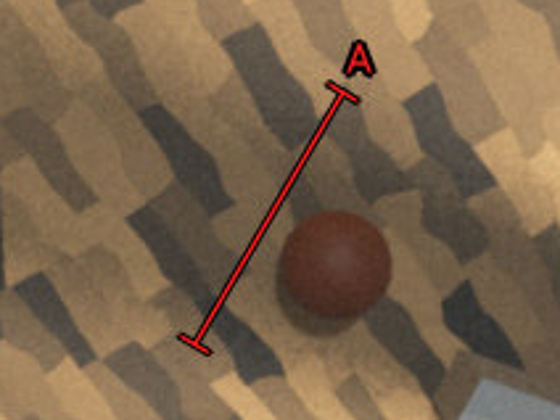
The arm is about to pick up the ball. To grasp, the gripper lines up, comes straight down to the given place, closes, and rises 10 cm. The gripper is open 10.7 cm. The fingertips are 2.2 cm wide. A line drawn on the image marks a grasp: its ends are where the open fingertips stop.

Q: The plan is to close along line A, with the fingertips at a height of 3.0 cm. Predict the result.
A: The fingers miss it, and close on air.
